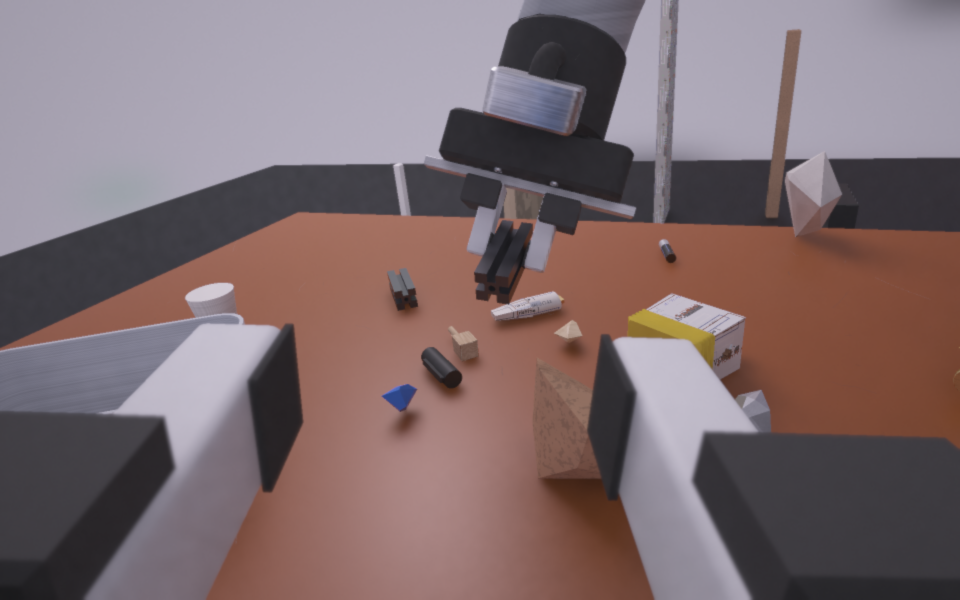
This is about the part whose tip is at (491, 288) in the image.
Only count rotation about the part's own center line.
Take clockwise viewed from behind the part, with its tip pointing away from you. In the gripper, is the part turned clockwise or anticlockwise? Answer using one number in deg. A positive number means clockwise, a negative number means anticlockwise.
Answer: 9.0
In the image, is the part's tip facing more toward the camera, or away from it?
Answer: Toward
